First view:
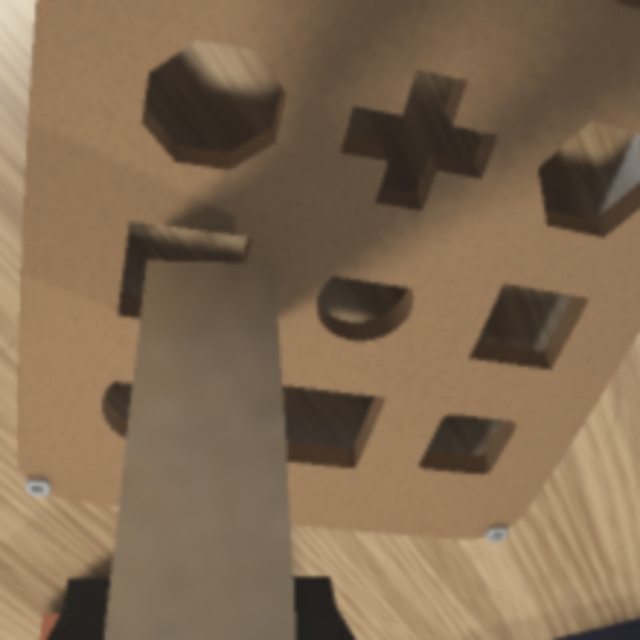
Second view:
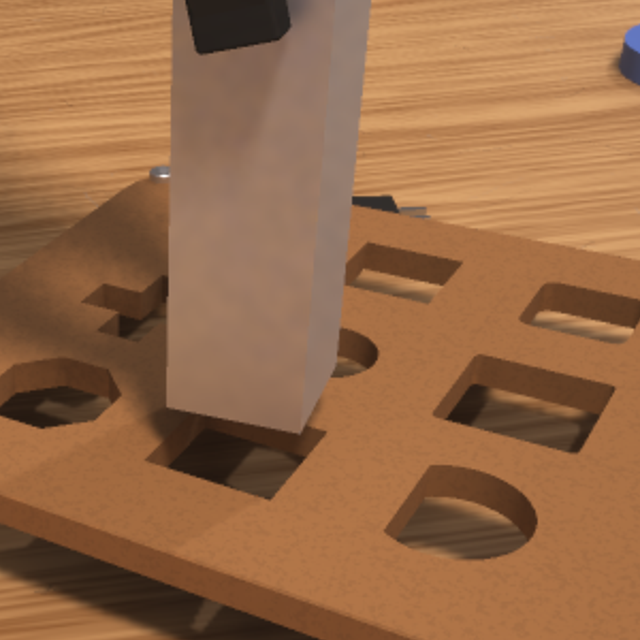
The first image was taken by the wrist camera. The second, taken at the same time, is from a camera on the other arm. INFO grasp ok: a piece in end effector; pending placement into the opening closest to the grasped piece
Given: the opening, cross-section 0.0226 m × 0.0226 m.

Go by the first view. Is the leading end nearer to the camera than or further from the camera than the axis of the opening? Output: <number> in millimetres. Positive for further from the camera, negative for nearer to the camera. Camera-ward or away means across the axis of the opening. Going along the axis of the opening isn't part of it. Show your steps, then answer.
The first view: leading end at (209, 311), opening at (182, 278)
The second view: leading end at (252, 386), opening at (236, 446)
Let g be the gap along the axis, d the offset away from the first view's camera, and s the offset to the right in the first view
s ≈ 5.2 mm
In the first view it looks 5.7 mm out along the axis: 0.6 g + 0.8 d - 0.02 s = 5.7
In the second view it looks 10.0 mm out along the axis: 0.83 g - 0.16 d + 0.53 s = 10.0
Solving: g = 8.8 mm, d = 0.6 mm
=> 0.6
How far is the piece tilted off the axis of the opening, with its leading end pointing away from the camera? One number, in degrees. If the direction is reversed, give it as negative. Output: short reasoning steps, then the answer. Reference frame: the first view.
Leading end at (209, 311)
50 mm back along its center line: (203, 537)
If it were straight, that would be at (206, 537)
The difference has a component of 0.5 px further from the camera
At about 4.13 px/mm, that's 0.5 / 4.13 = 0.1 mm
Its tail end leans asin(0.1 / 50) = 0° that way
=> 0
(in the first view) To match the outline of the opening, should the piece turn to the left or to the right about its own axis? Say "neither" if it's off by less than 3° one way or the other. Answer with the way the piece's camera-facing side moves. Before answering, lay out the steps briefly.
Across its leading end, its midline runs from (148, 309) to (270, 312)
Matched to the opening, that would run from (149, 302) to (268, 319)
So it's rolled about 8° to the left
=> Right
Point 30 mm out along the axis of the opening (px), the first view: (176, 389)
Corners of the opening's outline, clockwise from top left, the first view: (129, 221), (252, 238), (230, 330), (116, 315)
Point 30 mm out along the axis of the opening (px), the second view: (244, 284)
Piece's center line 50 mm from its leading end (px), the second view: (269, 93)
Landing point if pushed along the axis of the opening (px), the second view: (250, 430)
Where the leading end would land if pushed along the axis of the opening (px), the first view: (209, 281)
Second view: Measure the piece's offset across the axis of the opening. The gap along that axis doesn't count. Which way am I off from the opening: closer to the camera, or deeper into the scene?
Deeper into the scene.
